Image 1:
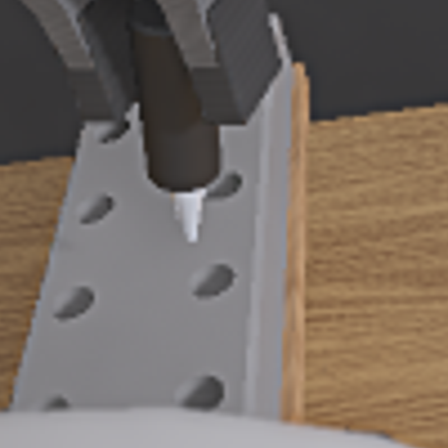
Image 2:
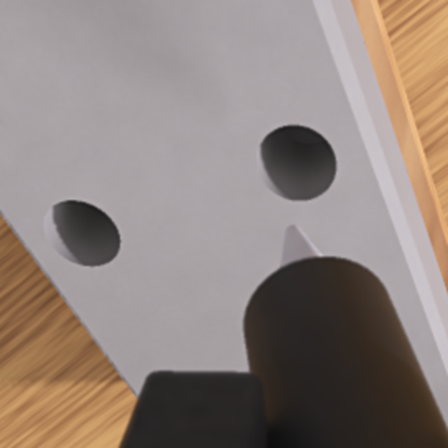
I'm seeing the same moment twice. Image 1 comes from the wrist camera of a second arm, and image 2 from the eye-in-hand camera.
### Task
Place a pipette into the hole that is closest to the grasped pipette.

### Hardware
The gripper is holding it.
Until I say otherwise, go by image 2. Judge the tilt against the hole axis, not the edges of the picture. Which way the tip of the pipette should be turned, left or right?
It should be turned to the right.
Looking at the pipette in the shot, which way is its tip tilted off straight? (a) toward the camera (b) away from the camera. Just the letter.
b
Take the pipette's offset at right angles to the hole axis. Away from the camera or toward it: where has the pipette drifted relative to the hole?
Away from it
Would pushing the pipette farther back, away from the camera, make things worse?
Yes
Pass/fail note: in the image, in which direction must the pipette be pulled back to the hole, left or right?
Left
